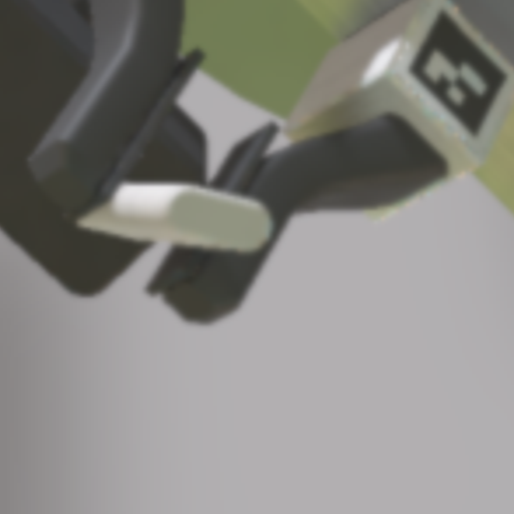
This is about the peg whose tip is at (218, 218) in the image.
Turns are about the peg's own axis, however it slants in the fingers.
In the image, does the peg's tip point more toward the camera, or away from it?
Toward

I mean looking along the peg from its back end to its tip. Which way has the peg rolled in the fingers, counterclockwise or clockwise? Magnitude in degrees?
Clockwise, 29°

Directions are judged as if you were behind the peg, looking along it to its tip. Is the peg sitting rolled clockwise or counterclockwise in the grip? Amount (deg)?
Clockwise, 29°

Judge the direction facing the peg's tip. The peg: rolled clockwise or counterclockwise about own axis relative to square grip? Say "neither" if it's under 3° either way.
Counterclockwise
